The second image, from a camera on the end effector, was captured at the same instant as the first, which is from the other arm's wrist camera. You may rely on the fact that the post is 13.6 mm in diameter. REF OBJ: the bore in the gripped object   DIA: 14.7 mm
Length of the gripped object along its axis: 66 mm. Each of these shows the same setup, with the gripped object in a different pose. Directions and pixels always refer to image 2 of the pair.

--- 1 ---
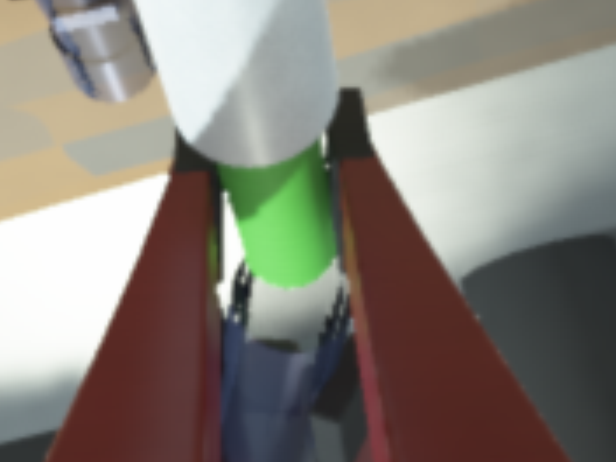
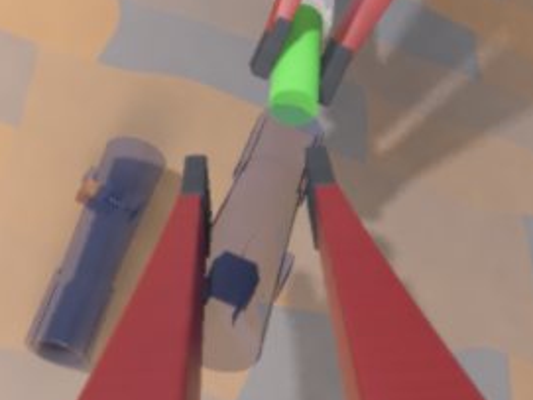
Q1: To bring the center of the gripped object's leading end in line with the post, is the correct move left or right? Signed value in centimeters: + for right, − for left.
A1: 0.03

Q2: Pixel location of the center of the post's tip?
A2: [293, 107]

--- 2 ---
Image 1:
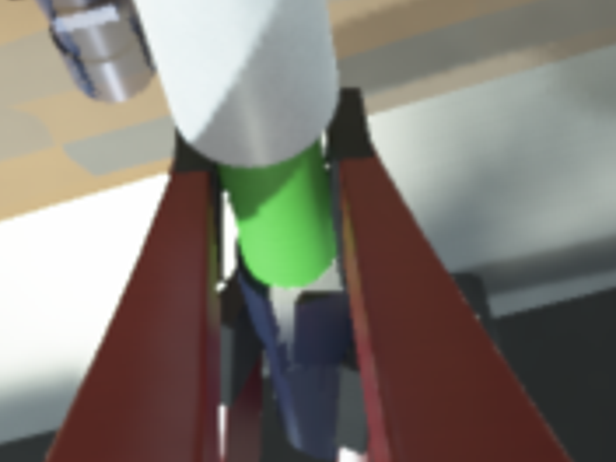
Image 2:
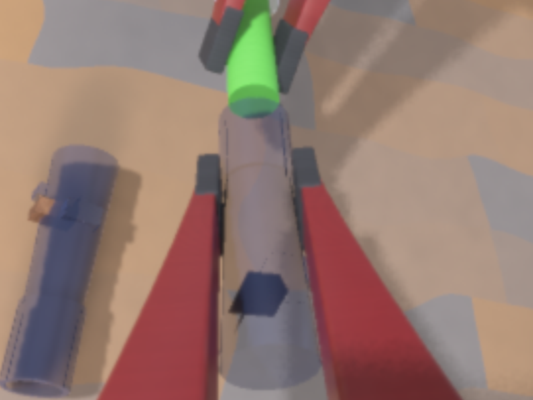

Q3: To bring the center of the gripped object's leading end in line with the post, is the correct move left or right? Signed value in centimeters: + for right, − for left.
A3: 0.04

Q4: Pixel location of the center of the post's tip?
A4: [253, 101]

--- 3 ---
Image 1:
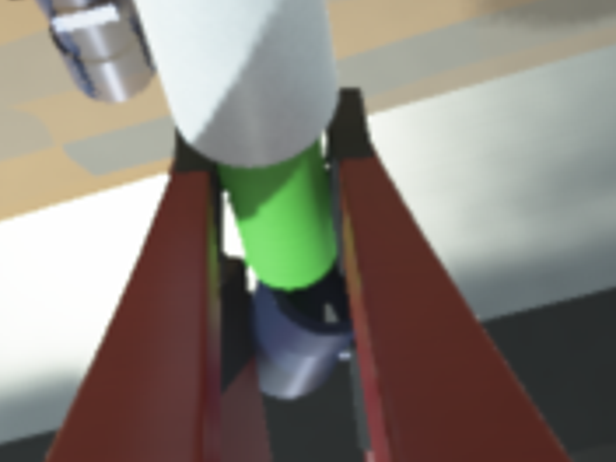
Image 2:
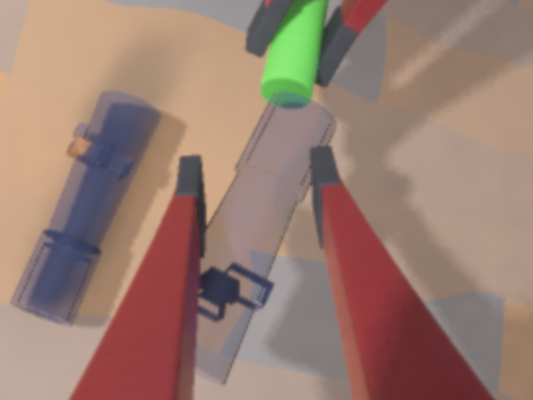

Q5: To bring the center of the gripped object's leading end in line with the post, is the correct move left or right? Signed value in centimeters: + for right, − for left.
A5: -0.54

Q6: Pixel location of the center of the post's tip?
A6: [285, 93]

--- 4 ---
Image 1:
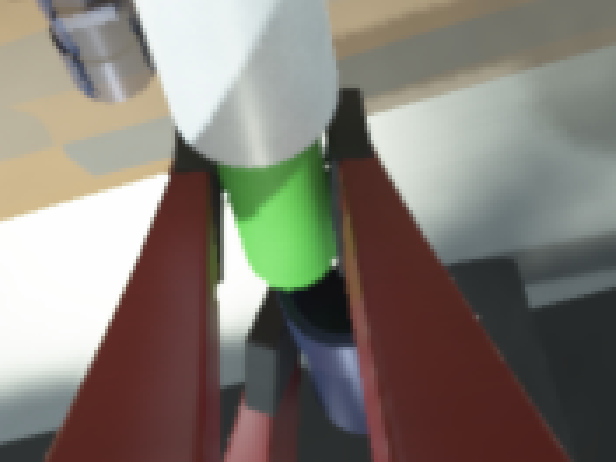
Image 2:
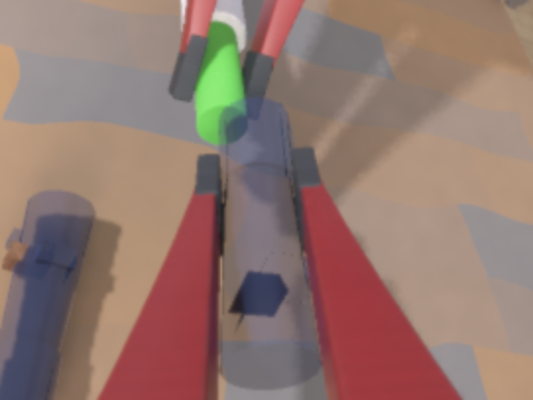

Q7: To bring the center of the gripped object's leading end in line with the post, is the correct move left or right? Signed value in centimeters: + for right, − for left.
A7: -0.82

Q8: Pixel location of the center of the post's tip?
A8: [222, 125]

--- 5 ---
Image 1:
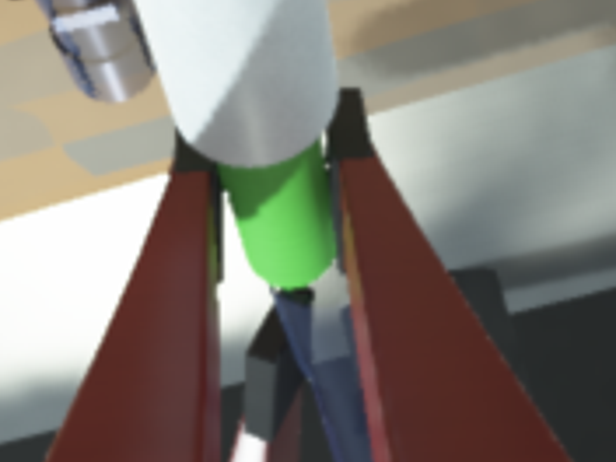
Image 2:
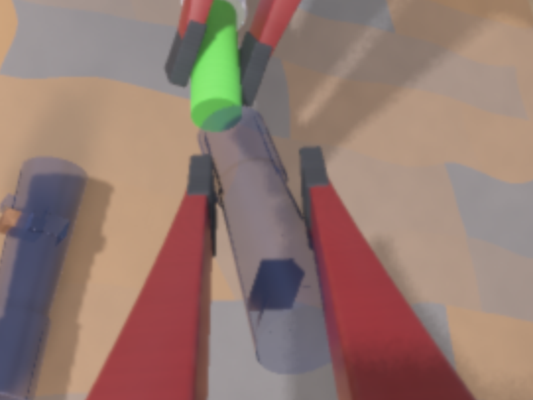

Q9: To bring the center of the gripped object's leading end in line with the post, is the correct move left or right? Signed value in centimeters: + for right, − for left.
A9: -0.39

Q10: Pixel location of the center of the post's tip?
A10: [216, 115]

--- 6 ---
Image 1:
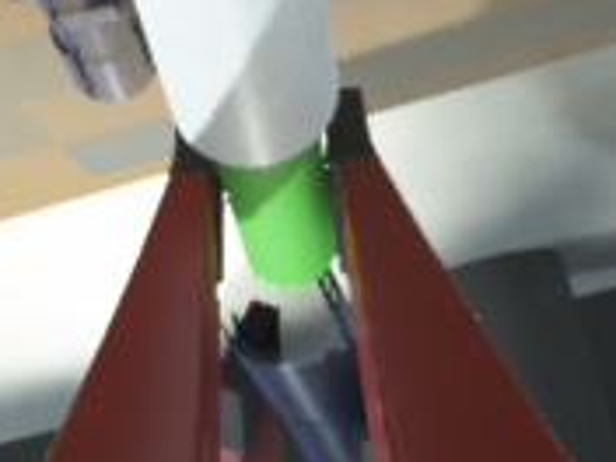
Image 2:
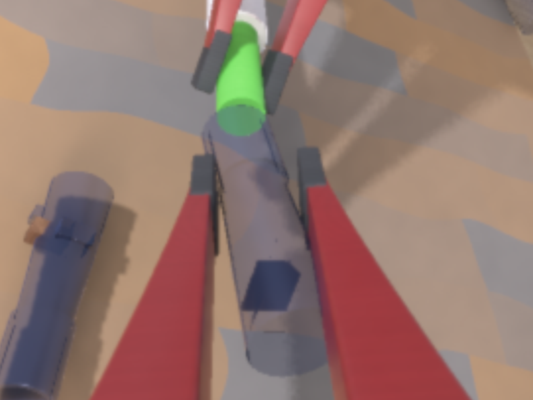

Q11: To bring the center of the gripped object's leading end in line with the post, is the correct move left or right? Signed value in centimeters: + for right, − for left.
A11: 0.16

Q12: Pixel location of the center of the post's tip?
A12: [241, 116]
